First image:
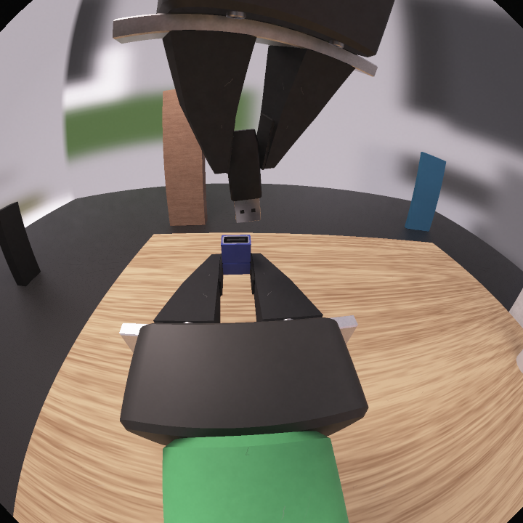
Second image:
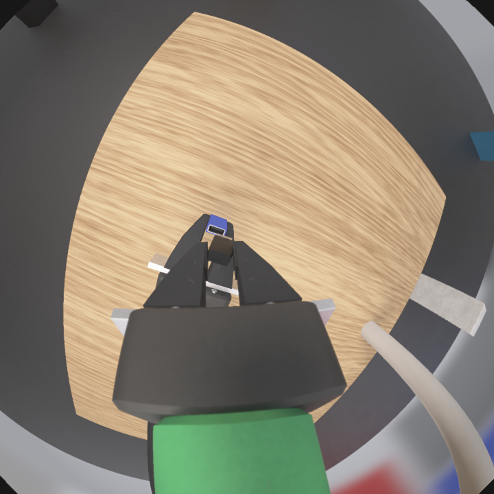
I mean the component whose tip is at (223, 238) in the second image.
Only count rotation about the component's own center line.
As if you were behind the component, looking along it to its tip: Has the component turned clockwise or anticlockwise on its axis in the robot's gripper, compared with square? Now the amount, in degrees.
19 deg clockwise

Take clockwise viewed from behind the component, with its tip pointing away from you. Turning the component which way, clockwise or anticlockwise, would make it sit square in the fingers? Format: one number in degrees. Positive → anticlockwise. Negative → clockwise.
19

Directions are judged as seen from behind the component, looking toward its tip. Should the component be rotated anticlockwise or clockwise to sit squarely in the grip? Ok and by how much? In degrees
19 deg anticlockwise

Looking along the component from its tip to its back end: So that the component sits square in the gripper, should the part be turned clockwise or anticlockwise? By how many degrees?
19 deg clockwise

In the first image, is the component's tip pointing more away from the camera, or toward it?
Away
